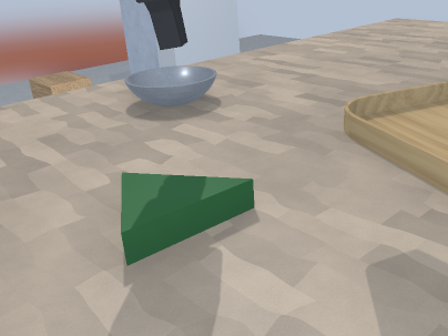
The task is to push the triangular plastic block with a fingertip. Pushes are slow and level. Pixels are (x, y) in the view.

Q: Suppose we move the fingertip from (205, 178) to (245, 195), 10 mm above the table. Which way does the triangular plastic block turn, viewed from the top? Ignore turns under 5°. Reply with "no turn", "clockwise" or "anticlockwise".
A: clockwise
